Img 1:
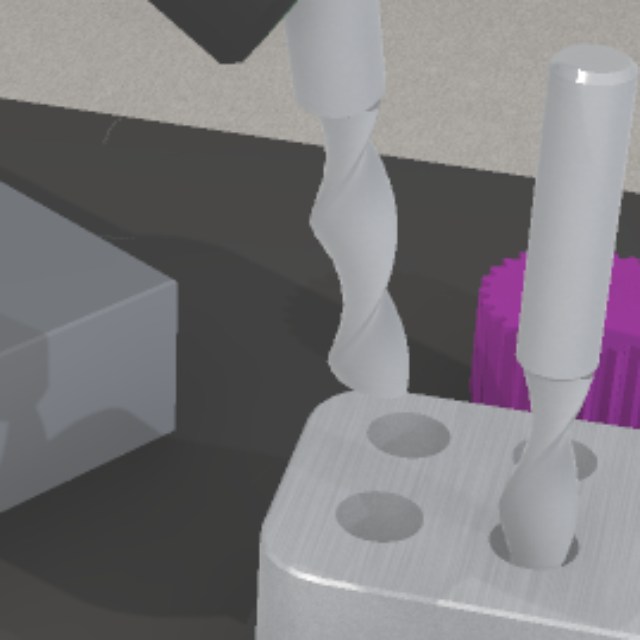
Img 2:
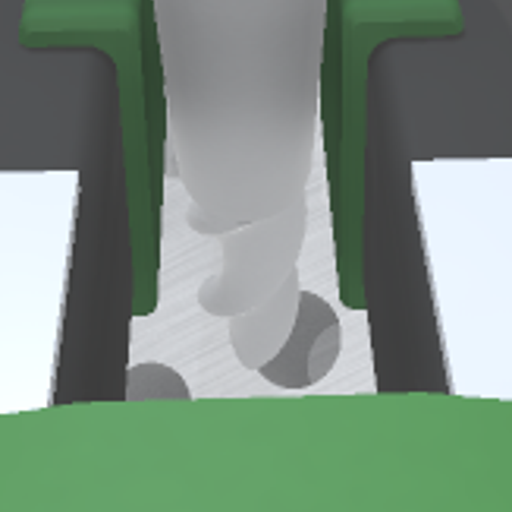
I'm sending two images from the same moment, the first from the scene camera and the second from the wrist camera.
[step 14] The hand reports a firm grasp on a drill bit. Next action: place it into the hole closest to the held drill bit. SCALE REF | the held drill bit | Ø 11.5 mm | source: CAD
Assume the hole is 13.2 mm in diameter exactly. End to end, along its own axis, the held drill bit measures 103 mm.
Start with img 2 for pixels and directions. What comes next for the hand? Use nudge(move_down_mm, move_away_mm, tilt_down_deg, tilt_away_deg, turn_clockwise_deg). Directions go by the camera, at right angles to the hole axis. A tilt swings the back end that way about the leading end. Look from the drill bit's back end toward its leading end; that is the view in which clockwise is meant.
nudge(-0.6, 3.0, 12, 16, 0)
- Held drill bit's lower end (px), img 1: (370, 380)
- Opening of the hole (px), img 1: (379, 516)
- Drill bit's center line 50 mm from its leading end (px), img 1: (343, 130)
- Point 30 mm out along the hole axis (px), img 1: (393, 345)
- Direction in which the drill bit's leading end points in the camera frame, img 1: [0.13, 0.63, 0.77]
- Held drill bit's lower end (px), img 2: (249, 322)
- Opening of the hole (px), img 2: (294, 339)
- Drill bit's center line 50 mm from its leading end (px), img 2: (245, 186)
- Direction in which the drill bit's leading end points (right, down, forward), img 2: [0.00, 0.42, 0.91]
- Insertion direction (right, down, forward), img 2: [0.34, 0.33, 0.88]
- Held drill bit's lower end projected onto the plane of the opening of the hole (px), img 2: (312, 352)
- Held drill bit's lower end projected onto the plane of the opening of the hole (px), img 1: (360, 519)
